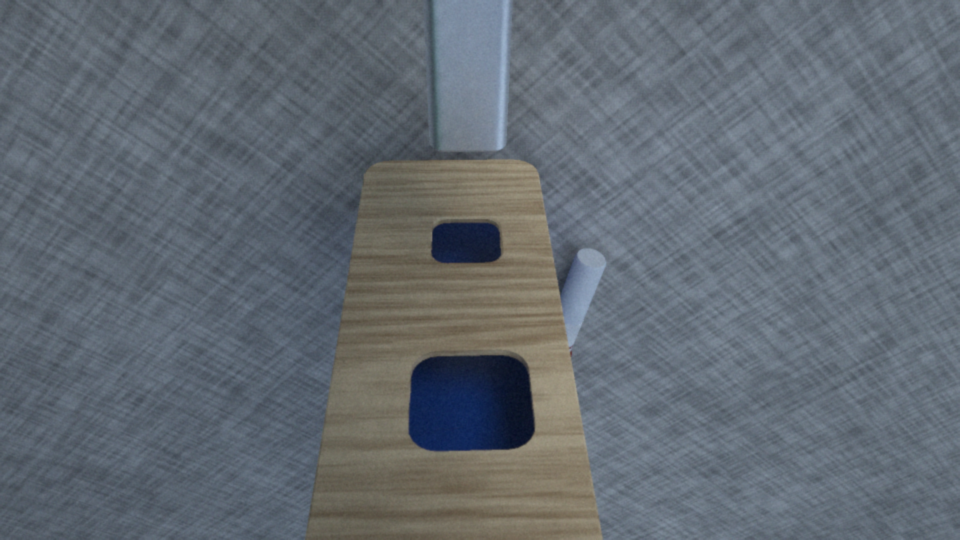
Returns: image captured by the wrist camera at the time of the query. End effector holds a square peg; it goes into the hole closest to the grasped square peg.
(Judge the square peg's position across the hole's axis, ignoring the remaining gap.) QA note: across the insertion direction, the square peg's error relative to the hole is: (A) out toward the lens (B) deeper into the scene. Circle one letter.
A
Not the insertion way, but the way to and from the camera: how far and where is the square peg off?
9.9 mm too close to the camera
